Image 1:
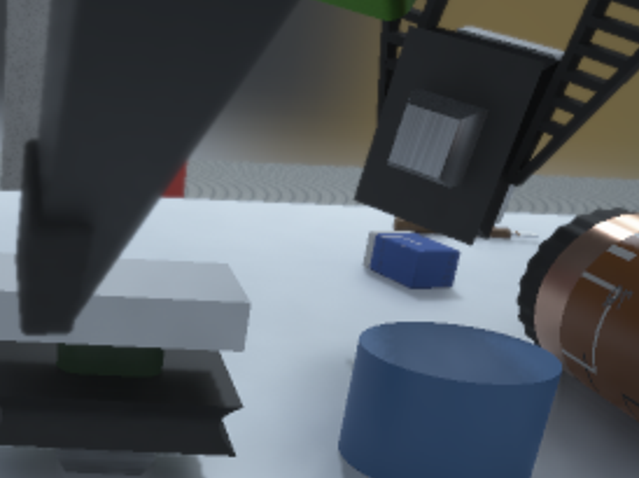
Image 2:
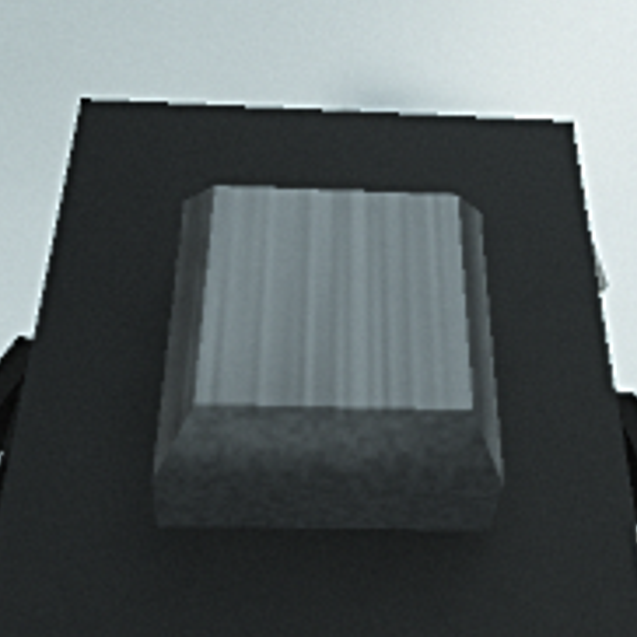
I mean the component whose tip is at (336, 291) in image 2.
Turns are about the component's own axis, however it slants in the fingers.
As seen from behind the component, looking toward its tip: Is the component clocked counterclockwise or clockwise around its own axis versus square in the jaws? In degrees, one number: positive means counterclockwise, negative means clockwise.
-4.4
